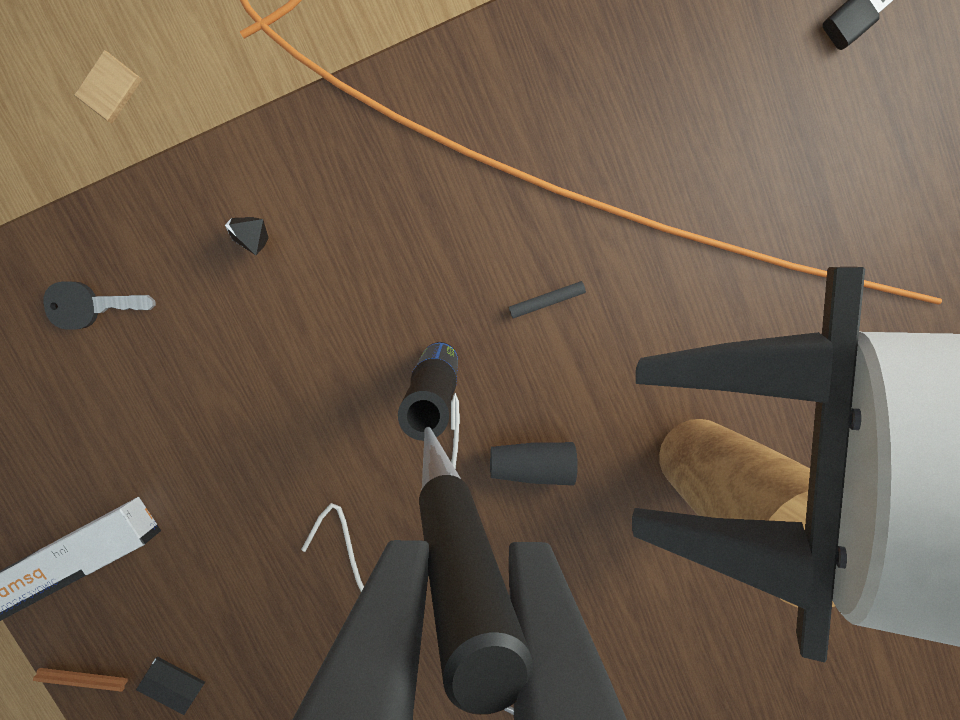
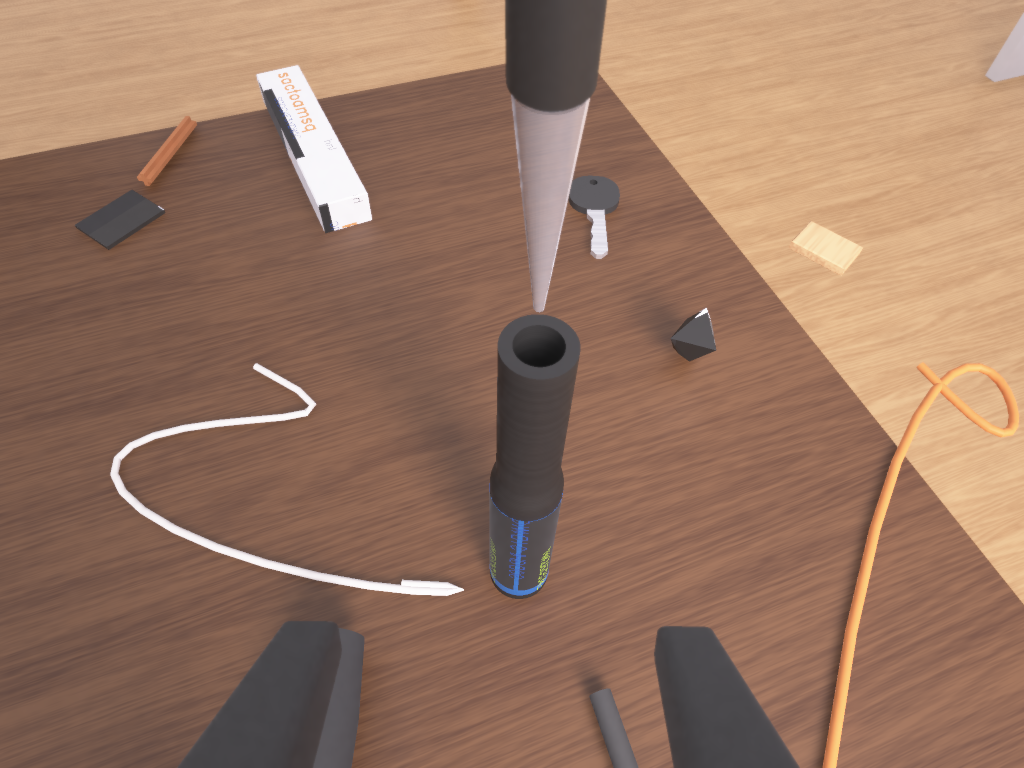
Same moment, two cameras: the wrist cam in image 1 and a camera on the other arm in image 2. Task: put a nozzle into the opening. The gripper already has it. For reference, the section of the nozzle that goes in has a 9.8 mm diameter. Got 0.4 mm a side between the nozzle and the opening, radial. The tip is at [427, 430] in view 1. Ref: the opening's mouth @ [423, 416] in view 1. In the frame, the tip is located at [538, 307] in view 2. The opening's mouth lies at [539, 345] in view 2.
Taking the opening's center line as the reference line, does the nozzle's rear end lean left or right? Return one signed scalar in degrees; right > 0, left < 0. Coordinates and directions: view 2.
-1

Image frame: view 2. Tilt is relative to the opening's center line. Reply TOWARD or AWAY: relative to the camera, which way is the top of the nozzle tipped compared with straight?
TOWARD

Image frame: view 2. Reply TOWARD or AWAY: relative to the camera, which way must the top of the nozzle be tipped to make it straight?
AWAY

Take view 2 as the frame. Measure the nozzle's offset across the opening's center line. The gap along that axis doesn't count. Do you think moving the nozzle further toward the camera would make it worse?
Yes

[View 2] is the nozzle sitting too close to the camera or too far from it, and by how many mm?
too close to the camera, 2.4 mm

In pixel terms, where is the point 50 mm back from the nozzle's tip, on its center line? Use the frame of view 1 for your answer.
[445, 501]

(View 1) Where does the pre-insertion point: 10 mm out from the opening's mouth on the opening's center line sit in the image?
[421, 424]

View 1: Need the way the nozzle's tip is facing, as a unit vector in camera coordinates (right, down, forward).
[-0.17, -0.17, 0.97]

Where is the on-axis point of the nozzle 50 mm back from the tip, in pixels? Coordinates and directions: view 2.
[551, 71]

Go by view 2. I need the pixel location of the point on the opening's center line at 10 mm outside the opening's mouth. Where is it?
[542, 312]

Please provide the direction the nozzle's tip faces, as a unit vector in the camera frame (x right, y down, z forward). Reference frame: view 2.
[0.00, 0.46, 0.89]

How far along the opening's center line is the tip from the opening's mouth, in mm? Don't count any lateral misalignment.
14.0 mm

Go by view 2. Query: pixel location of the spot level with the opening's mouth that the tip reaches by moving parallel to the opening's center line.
[534, 354]

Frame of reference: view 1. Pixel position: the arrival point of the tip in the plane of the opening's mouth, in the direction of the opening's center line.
[430, 418]
